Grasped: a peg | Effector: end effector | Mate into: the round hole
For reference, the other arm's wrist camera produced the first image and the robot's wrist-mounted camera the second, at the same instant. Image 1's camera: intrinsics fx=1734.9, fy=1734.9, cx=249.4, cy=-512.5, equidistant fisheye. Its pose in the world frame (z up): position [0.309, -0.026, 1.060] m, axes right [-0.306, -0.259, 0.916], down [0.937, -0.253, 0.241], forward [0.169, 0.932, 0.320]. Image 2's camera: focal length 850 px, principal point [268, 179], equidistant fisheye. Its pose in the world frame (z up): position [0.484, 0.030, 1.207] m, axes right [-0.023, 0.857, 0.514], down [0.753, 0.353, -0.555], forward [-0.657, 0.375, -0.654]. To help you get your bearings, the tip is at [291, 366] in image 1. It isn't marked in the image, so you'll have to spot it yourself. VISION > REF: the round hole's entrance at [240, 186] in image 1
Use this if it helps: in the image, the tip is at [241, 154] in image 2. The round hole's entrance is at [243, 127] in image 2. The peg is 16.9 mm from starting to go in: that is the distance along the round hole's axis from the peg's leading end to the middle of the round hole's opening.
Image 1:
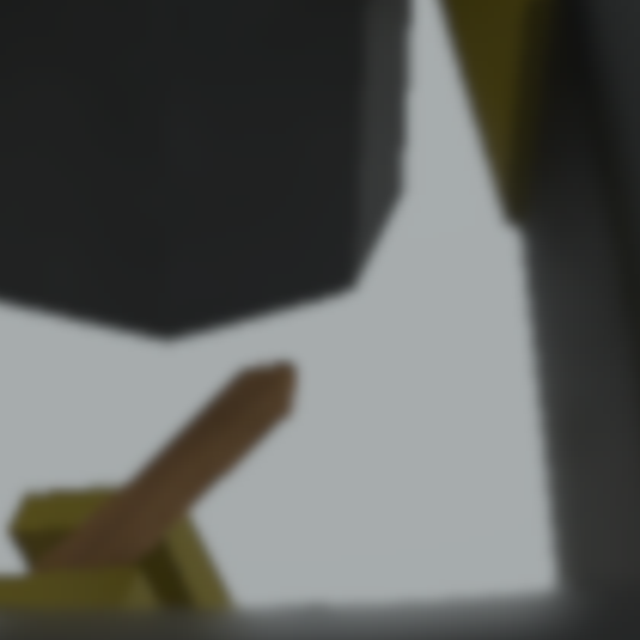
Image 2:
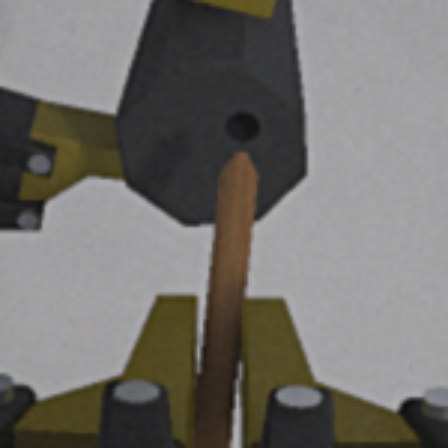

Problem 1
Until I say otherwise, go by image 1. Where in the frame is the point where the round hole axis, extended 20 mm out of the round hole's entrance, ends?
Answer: [238, 387]
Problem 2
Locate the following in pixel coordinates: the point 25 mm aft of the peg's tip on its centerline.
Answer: [119, 532]
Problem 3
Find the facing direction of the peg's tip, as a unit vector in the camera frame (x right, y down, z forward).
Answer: [0.59, -0.79, -0.16]
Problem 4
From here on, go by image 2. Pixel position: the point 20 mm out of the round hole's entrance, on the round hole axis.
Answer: [242, 188]
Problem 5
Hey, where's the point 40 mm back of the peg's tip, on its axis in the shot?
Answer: [214, 413]
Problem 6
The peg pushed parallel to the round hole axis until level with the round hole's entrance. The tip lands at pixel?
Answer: [242, 104]
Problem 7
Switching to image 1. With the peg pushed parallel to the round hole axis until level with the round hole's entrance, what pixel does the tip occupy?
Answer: [296, 194]
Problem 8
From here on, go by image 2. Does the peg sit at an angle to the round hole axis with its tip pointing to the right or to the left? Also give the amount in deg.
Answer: Right, 5°
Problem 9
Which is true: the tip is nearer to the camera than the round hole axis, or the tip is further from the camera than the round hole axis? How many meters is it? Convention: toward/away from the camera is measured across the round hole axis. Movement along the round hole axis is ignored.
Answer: Nearer, 0.004 m
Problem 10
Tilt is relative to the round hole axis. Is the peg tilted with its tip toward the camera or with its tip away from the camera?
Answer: It's tilted 35° with its tip toward the camera.
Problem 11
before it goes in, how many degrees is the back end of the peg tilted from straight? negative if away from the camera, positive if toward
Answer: -35°
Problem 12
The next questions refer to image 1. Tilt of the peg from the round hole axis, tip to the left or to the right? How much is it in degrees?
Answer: Right, 35°
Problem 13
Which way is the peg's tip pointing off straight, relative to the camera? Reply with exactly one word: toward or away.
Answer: toward
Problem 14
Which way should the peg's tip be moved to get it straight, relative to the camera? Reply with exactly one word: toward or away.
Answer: away
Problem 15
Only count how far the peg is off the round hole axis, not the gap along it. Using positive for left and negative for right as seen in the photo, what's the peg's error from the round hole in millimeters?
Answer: -4 mm
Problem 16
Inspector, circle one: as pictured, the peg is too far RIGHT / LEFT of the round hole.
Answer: Right
